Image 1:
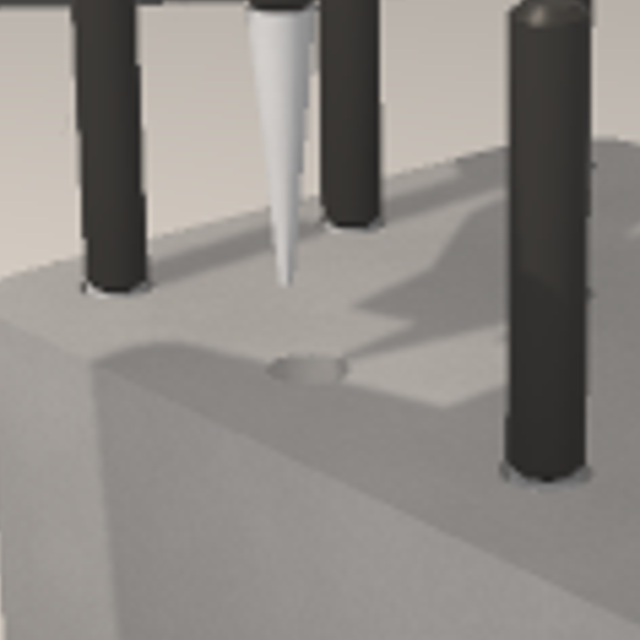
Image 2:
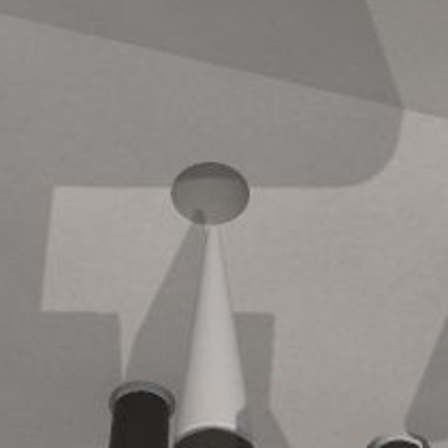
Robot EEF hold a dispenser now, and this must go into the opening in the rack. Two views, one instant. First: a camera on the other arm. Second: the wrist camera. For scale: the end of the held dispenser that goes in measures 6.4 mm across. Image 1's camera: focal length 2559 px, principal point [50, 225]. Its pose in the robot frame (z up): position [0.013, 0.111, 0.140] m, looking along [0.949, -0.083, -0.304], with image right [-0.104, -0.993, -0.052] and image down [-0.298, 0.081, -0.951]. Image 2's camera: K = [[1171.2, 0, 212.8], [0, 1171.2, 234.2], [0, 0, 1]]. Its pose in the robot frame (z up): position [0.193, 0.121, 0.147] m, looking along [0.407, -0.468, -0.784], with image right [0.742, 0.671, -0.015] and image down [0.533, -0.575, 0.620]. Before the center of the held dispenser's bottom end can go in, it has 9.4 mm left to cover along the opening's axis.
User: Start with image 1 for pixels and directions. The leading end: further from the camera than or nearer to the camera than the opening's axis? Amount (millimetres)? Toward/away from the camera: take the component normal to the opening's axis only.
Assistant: 1.8 mm nearer

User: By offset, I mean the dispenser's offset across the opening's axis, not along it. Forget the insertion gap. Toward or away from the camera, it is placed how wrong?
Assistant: Too much toward the camera

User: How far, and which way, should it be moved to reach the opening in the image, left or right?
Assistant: 1.9 mm right

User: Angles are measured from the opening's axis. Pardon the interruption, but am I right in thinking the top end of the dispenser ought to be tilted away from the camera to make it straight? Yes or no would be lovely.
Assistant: No

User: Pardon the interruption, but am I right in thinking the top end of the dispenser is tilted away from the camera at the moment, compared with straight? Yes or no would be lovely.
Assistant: Yes
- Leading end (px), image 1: [286, 282]
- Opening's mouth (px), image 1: [308, 368]
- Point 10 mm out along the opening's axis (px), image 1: [306, 270]
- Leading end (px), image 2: [213, 231]
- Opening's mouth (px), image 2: [210, 194]
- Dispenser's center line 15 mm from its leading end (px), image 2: [213, 344]
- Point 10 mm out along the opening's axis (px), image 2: [208, 256]
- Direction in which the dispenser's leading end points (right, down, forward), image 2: [0.00, -0.64, 0.77]
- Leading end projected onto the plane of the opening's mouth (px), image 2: [214, 173]
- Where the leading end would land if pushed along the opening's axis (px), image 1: [288, 376]

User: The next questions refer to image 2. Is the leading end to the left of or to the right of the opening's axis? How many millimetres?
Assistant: 0.4 mm right

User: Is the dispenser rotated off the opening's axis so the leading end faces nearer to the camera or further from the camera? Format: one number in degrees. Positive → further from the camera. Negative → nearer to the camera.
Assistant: -1.7
